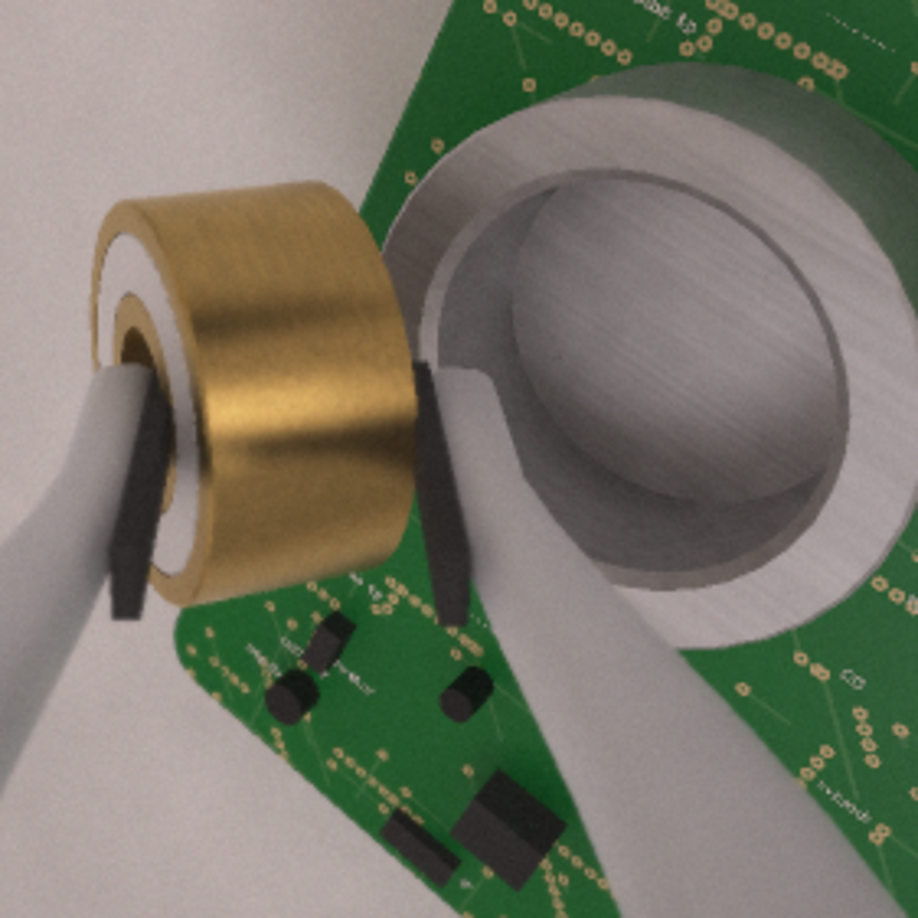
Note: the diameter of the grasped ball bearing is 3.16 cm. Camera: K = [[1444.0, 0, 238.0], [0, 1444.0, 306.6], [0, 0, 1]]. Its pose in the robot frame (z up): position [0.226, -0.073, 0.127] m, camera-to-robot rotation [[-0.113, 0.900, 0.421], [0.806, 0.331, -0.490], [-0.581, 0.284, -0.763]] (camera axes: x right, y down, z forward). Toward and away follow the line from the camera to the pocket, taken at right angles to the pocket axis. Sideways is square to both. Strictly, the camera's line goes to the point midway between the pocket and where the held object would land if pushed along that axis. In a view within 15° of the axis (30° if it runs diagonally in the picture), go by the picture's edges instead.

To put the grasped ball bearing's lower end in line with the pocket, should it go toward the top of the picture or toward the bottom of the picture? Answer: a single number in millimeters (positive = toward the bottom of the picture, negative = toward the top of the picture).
13.7
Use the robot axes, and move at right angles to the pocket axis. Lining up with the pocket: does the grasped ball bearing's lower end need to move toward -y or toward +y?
+y
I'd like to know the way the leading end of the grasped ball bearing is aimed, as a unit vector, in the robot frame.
[-0.08, 0.56, -0.83]
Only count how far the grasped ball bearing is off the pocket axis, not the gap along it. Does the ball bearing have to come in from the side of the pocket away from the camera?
Yes
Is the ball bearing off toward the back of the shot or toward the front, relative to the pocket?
Toward the back
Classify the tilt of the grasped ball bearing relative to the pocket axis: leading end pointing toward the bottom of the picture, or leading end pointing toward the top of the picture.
down
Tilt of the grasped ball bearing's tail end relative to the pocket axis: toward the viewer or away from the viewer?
away
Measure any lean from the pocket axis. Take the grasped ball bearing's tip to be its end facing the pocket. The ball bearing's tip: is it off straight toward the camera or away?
Toward, by 26°.
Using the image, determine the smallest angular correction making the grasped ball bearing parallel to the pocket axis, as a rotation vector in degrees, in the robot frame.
[-34, -5, 0]
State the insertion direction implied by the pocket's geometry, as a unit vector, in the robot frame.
[0.00, 0.00, -1.00]
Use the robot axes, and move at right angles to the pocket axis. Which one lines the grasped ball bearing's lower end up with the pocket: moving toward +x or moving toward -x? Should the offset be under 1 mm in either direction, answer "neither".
-x
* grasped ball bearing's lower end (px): (328, 375)
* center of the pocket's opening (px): (615, 386)
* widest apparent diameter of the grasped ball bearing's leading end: 394 px
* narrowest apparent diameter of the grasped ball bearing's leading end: 148 px
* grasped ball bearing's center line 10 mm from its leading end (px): (211, 393)
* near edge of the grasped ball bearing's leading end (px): (388, 273)
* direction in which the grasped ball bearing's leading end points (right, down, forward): [0.94, -0.12, 0.32]
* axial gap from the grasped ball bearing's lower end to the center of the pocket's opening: 9.5 mm
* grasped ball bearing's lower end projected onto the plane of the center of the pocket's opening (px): (387, 340)
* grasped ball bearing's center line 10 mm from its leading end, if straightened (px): (257, 418)
